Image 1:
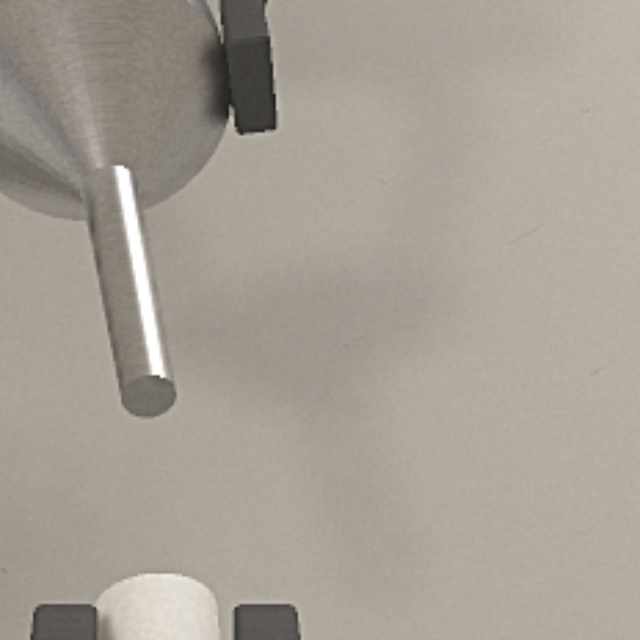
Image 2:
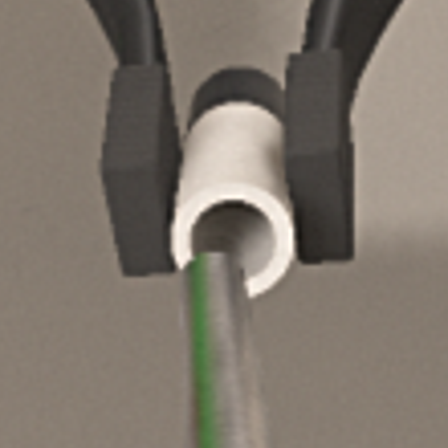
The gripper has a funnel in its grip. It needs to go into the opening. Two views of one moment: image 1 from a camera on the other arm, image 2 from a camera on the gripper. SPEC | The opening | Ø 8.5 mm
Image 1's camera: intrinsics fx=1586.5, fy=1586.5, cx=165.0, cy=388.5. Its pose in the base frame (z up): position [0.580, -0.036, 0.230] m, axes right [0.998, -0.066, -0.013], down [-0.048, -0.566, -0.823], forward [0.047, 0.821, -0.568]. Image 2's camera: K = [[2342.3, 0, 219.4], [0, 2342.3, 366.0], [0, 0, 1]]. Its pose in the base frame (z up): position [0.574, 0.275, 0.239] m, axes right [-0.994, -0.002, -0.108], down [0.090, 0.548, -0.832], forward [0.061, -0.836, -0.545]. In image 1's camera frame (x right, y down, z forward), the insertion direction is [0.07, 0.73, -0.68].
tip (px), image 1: (148, 396)
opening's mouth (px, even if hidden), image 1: (155, 610)
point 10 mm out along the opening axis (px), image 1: (148, 529)
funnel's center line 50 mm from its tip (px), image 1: (103, 154)
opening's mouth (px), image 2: (232, 241)
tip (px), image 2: (212, 281)
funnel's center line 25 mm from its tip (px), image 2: (226, 425)
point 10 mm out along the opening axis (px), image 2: (230, 274)
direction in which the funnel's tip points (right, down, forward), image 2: [-0.05, -0.48, 0.88]
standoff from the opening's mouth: 2.42 cm
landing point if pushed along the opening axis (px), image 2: (219, 199)
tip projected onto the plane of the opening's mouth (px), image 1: (164, 583)

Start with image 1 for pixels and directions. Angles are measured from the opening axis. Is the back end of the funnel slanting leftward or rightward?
It slants leftward.

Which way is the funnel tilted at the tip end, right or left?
Right

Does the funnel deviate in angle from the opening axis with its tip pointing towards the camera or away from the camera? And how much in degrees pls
towards, 8°

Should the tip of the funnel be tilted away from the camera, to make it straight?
Yes

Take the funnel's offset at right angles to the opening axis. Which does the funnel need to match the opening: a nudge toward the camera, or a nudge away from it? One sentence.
It needs a nudge away from the camera.

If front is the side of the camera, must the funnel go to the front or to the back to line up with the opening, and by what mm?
To the back, 4.3 mm.

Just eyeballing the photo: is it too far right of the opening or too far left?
It's too far right.

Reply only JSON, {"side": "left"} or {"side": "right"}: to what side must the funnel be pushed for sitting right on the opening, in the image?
{"side": "left"}

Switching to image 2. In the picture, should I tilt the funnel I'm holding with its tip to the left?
No
